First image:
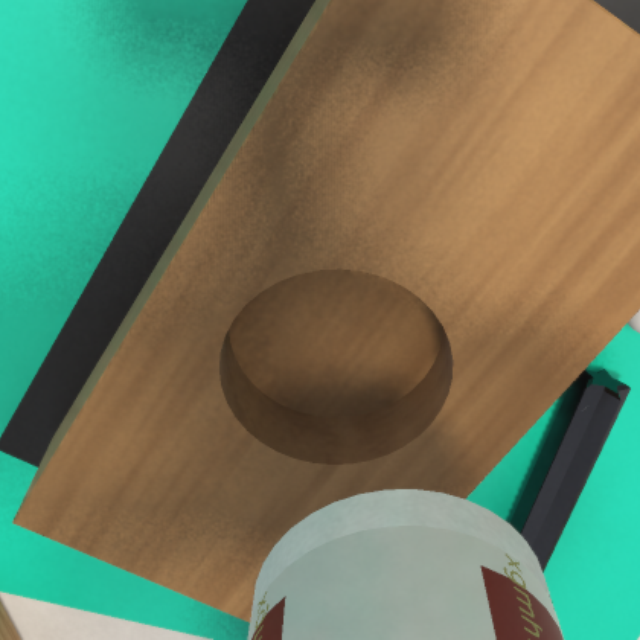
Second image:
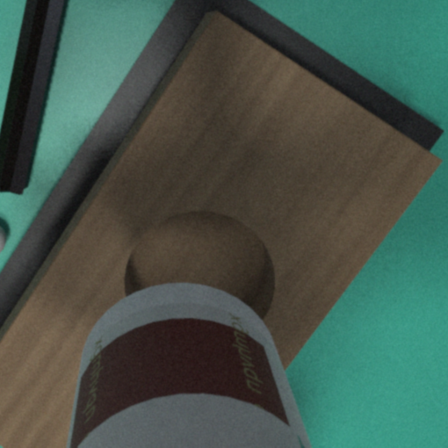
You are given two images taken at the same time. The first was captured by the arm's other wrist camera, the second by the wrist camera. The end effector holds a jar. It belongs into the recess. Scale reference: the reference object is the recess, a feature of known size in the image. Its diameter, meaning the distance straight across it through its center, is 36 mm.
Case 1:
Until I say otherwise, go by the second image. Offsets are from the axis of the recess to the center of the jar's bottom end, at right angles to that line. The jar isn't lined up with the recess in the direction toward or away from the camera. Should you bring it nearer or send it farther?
Farther
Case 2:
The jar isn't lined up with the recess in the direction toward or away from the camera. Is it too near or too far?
Too near
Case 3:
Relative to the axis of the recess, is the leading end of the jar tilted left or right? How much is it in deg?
0°
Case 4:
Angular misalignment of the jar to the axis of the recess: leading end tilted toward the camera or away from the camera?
Toward
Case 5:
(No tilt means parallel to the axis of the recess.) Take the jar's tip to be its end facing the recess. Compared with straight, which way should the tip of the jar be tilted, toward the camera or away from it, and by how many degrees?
Away from the camera, 4°
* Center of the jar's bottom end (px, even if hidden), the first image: (398, 595)
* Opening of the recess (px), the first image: (336, 373)
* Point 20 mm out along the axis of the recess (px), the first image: (336, 458)
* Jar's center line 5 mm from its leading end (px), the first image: (401, 630)
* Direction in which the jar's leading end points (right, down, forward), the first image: [-0.01, -0.39, 0.92]
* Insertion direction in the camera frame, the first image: [-0.02, -0.46, 0.89]
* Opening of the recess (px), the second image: (199, 283)
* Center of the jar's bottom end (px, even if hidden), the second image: (178, 364)
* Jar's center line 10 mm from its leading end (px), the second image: (182, 407)
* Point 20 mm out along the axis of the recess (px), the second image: (208, 327)
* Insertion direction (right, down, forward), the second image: [0.01, -0.16, 0.99]
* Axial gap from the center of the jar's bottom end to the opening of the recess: 39 mm
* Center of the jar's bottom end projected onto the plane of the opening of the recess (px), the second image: (170, 266)
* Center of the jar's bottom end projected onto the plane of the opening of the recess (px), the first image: (381, 395)
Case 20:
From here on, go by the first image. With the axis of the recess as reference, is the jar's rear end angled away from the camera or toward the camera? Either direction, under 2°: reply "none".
Toward
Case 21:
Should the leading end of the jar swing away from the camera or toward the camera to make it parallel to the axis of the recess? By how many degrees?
4° toward
